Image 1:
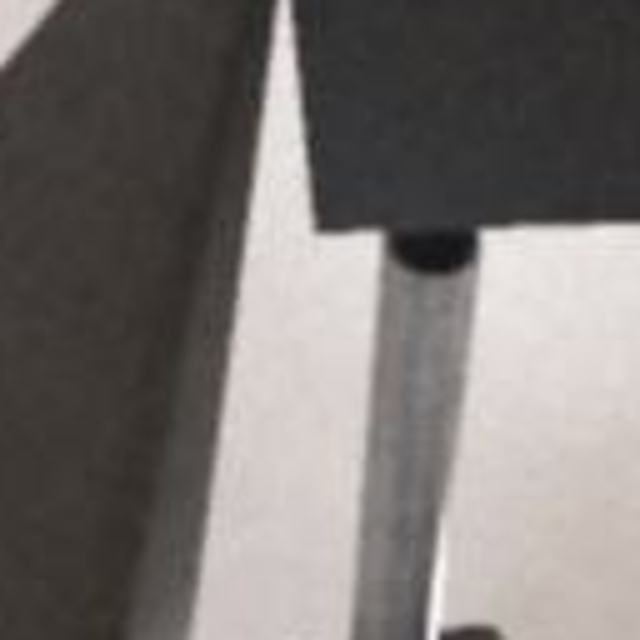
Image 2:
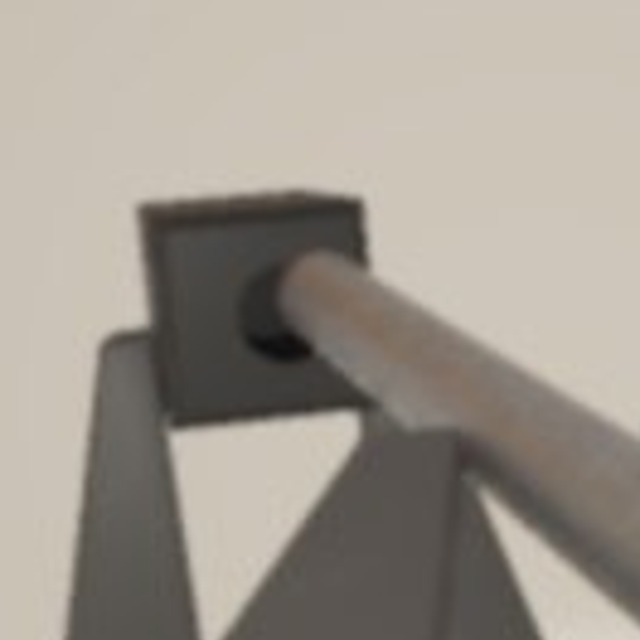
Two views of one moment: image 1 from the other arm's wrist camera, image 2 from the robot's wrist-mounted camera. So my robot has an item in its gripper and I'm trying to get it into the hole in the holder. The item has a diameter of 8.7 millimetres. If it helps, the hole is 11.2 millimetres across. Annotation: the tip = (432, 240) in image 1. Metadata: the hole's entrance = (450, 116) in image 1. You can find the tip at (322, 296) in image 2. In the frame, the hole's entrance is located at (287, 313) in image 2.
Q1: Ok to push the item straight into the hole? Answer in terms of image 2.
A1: No. Tilt the item's rear end 6° left and 5° up in the image, pivoting on its tip. Move the item 0.15 cm left and 0.34 cm down in the image. Then push it straight in.
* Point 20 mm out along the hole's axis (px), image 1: (454, 272)
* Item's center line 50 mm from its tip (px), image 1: (397, 583)
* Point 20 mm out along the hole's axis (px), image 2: (307, 330)
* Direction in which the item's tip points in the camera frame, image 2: [-0.34, -0.22, 0.92]
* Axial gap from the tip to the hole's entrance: 1.99 cm
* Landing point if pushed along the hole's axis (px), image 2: (300, 283)
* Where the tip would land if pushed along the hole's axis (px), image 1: (427, 84)
